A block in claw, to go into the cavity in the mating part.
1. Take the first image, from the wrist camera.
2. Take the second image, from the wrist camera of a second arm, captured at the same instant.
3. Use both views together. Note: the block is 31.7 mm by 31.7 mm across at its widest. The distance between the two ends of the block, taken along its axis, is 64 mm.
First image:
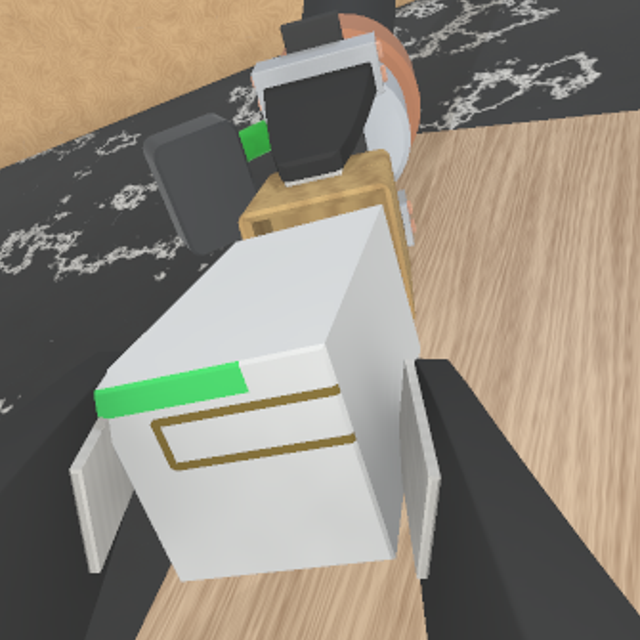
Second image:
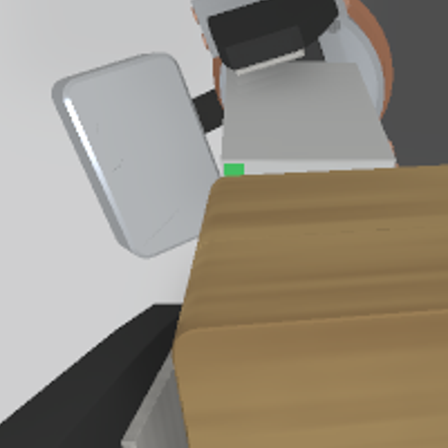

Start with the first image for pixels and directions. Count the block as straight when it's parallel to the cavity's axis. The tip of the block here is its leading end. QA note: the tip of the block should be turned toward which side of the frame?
Left
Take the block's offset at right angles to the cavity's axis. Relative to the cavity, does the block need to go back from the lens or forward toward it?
Back from the lens, 6.2 mm.
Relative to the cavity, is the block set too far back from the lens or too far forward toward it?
Too far forward toward the lens, 6.2 mm.
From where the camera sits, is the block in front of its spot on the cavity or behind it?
in front
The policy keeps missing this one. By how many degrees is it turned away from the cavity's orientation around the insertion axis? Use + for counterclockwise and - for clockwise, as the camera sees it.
3.5°
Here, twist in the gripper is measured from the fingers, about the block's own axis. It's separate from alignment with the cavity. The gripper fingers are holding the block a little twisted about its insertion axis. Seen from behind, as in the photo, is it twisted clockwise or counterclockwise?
Counterclockwise
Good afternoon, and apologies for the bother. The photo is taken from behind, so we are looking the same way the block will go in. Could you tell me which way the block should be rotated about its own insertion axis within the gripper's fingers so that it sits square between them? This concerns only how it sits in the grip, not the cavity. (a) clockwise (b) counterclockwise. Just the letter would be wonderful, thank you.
a
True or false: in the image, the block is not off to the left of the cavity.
True
